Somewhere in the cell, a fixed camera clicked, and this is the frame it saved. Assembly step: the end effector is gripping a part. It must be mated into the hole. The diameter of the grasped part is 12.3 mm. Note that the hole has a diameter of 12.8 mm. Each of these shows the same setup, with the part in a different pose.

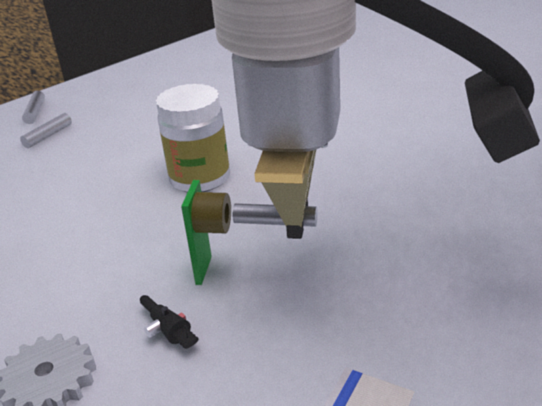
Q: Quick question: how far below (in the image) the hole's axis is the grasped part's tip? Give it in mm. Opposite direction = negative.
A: -0.2

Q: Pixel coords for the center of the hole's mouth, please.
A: [226, 213]

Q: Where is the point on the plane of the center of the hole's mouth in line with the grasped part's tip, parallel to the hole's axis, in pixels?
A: [226, 212]

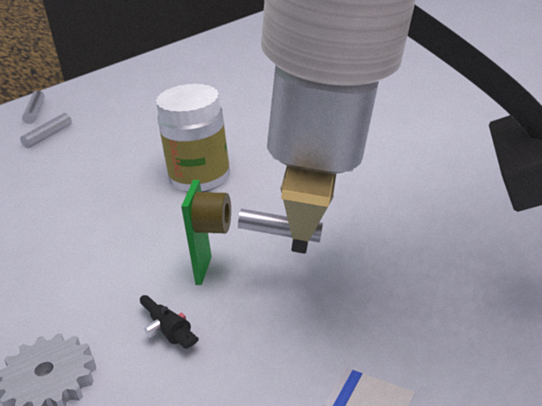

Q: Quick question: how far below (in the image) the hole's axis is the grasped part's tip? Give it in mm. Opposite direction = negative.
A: 2.9

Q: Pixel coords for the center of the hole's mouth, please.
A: [226, 213]

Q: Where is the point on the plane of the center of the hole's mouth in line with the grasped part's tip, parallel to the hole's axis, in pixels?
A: [225, 217]

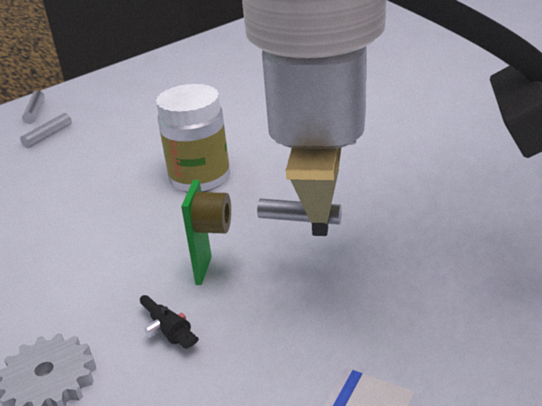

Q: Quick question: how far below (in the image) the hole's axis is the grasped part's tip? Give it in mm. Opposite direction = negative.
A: -3.7

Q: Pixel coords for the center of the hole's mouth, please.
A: [226, 213]

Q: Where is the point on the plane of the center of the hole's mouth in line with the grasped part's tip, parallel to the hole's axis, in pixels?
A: [229, 207]
